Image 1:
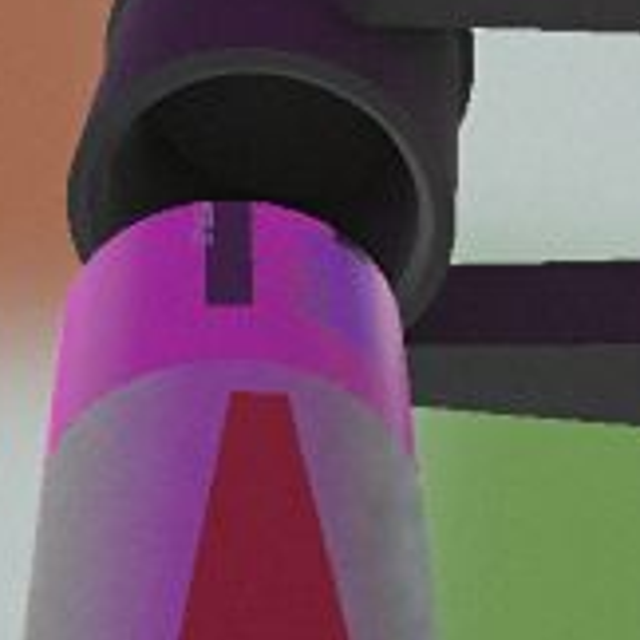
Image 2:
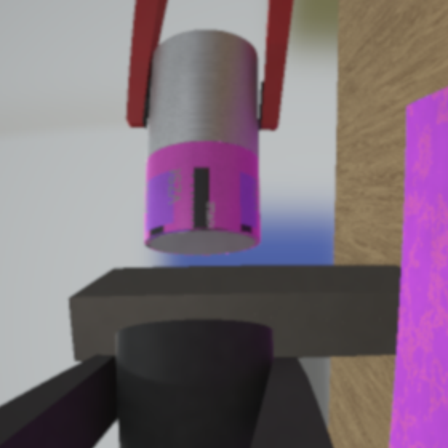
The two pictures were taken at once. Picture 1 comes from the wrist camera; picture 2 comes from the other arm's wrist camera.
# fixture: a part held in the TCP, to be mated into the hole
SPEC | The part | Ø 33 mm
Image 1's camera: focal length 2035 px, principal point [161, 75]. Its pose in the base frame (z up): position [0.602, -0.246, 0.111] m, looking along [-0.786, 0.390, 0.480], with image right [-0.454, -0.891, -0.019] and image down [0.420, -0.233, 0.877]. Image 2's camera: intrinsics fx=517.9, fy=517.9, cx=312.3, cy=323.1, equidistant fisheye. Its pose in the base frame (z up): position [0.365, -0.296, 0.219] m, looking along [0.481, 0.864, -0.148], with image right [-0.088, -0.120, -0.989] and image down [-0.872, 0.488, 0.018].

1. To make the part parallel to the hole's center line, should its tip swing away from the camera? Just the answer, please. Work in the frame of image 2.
No
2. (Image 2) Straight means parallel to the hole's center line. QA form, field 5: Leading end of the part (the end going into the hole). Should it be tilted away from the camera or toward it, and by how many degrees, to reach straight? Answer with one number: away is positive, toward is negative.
-6°
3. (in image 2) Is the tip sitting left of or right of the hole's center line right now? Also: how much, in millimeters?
Right, 2.5 mm
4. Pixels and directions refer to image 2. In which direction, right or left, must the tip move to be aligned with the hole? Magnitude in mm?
Left, 2.5 mm
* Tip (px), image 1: [230, 341]
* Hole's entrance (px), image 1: [258, 218]
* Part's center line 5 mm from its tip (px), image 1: [230, 373]
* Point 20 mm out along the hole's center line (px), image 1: [238, 329]
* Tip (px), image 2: [202, 244]
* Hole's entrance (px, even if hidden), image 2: [194, 334]
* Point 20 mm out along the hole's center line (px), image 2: [193, 262]
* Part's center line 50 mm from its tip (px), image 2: [204, 87]
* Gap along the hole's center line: 25.4 mm
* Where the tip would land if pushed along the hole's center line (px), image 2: [203, 334]
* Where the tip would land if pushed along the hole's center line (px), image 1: [257, 199]
